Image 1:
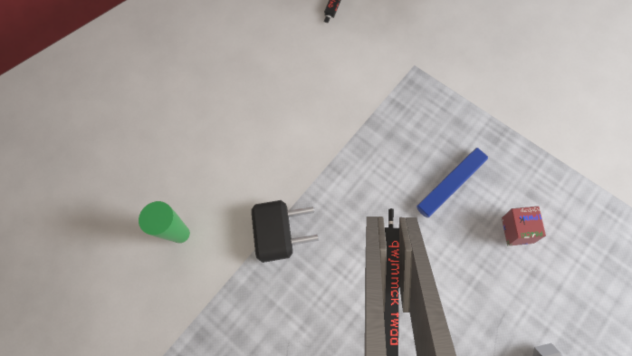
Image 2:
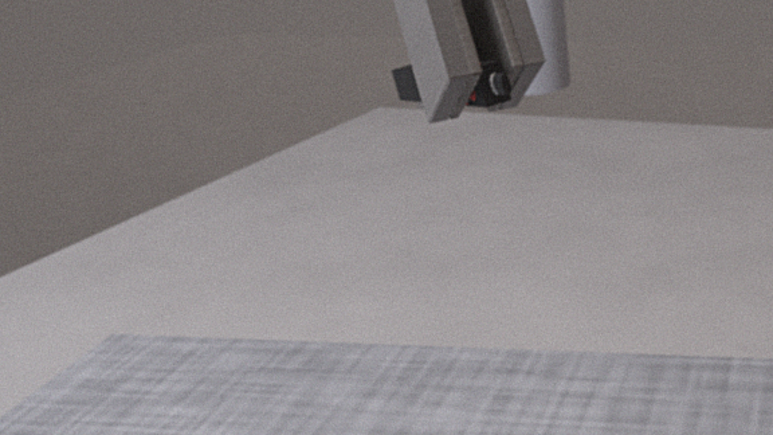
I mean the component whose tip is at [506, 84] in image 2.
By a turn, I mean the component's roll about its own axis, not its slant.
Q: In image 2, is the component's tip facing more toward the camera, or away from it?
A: Toward

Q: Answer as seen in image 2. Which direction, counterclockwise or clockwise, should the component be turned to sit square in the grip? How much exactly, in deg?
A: 6 degrees clockwise

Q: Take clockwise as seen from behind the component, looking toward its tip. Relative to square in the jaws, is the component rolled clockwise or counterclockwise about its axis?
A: Clockwise
